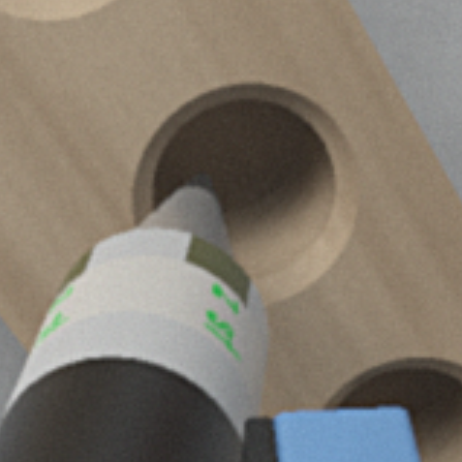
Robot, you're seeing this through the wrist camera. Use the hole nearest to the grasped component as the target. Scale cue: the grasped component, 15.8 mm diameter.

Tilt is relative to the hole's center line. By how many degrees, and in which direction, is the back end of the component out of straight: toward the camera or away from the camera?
3°, toward the camera
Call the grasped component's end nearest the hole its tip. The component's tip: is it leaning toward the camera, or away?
away
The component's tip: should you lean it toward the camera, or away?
toward
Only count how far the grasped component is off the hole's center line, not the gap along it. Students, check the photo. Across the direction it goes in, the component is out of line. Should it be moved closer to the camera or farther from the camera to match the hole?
Farther
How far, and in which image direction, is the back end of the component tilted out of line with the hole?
9° to the left
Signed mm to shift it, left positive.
-3.3 mm
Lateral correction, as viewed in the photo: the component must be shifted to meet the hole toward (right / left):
Right
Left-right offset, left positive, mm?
3.3 mm
